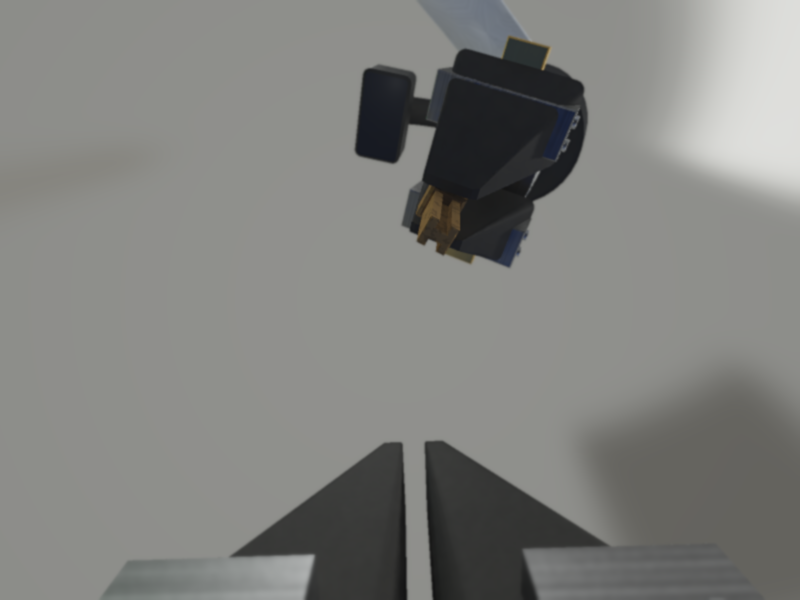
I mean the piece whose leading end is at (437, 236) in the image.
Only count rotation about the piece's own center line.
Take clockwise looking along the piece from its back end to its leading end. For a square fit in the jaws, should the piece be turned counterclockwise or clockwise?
clockwise
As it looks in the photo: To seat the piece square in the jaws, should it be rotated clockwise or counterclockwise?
counterclockwise
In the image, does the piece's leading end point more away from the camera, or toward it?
toward
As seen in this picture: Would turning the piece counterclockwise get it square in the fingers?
yes
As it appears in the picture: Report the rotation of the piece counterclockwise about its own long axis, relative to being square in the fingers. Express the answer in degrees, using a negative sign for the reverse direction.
-14
